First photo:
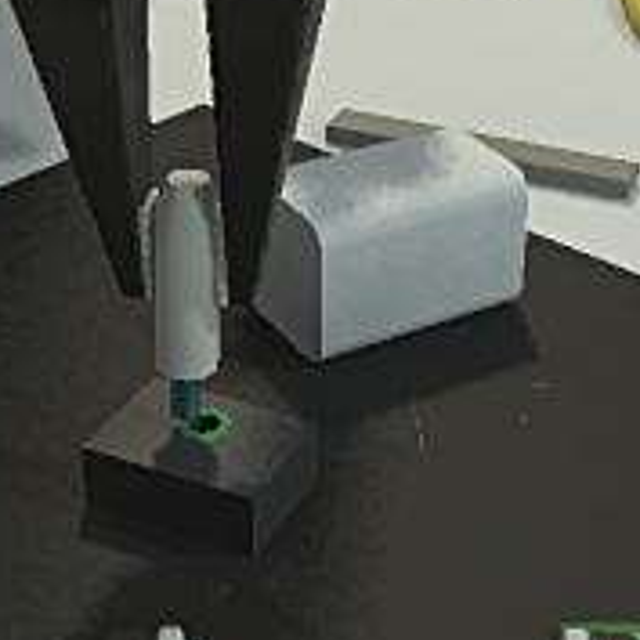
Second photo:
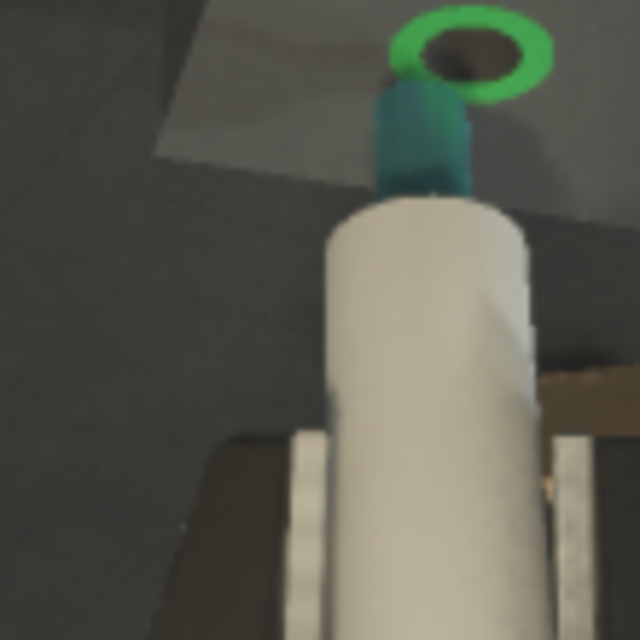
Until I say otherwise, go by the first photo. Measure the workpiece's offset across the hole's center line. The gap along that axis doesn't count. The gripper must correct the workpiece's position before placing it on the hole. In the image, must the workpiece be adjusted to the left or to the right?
To the right
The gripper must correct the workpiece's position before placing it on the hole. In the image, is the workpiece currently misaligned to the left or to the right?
To the left
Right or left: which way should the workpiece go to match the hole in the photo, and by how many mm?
Right, 3 mm
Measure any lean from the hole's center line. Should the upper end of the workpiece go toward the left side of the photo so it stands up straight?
Yes
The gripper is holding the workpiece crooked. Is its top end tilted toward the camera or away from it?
away
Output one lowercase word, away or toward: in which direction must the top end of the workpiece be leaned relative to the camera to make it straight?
toward
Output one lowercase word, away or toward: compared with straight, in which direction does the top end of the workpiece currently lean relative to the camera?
away
